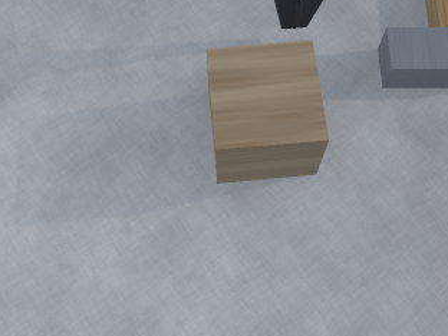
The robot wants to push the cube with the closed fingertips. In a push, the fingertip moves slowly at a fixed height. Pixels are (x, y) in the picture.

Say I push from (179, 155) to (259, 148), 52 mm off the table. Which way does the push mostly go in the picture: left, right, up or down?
right

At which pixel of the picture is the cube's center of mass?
(263, 113)

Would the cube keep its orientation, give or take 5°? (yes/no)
no
